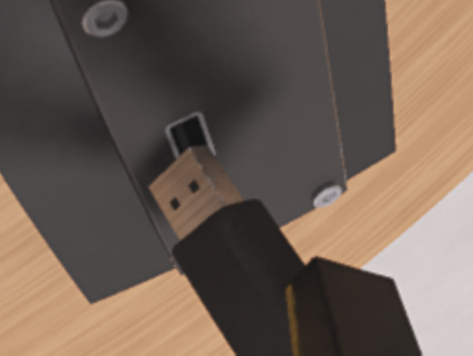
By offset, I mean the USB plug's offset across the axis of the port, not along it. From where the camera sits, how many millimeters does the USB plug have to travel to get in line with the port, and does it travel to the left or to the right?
3.9 mm, to the right
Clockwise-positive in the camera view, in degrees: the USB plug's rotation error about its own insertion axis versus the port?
43°
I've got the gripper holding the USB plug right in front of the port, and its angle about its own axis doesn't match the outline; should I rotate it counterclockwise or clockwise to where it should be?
Rotate it 43° counterclockwise.
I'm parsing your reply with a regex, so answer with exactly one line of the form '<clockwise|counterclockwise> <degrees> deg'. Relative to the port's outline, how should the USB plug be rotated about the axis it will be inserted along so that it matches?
counterclockwise 43 deg
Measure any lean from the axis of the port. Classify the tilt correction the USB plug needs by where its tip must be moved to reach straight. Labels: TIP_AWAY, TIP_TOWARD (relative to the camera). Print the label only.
TIP_AWAY
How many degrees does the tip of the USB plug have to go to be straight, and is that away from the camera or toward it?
16°, away from the camera
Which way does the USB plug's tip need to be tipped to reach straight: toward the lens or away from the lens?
Away from the lens, by 16°.
